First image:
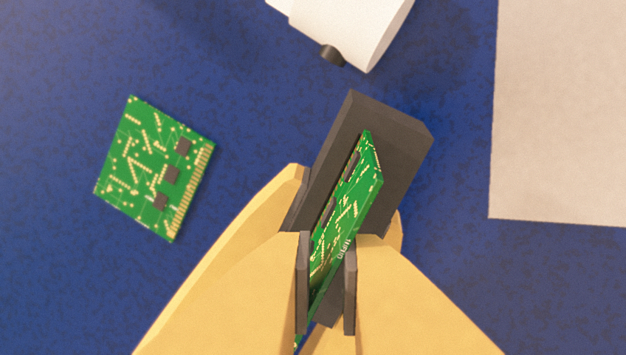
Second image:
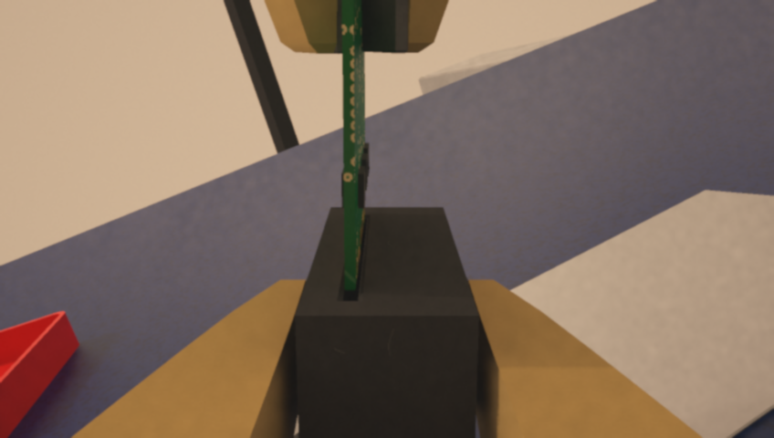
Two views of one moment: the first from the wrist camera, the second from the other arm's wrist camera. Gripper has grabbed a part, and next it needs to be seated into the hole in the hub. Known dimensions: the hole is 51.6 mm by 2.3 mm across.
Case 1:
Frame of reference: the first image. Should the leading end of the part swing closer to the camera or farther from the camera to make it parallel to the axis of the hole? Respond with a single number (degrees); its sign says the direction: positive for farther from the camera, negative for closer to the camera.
0

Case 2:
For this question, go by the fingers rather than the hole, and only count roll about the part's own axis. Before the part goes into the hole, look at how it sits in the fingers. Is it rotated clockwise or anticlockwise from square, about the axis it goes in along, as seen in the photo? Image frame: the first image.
It's rotated clockwise from square.

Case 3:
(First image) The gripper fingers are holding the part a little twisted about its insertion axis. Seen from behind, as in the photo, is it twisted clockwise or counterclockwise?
Clockwise

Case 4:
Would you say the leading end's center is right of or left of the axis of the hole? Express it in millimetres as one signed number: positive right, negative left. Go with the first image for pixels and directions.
1.0

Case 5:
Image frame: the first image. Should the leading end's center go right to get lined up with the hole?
No

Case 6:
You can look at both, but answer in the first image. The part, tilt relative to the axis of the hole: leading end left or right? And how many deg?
0 degrees

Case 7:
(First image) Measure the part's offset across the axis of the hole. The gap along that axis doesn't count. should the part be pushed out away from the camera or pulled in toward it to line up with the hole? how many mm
pushed out away from the camera, 2.6 mm

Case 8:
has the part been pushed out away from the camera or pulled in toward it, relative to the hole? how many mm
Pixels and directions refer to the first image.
pulled in toward the camera, 2.6 mm
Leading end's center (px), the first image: [327, 208]
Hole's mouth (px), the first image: [324, 216]
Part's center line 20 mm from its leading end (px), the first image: [327, 236]
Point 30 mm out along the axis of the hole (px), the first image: [322, 262]
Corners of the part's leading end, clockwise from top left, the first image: [363, 130], [369, 132], [294, 280], [289, 278]
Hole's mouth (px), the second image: [356, 249]
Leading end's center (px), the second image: [356, 244]
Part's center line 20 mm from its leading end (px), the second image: [356, 134]
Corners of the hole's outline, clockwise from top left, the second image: [356, 215], [367, 215], [357, 299], [342, 299]
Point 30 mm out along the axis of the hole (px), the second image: [355, 77]
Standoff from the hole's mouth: 0.2 mm
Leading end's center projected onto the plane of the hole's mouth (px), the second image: [356, 245]
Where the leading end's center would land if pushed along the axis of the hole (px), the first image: [327, 208]
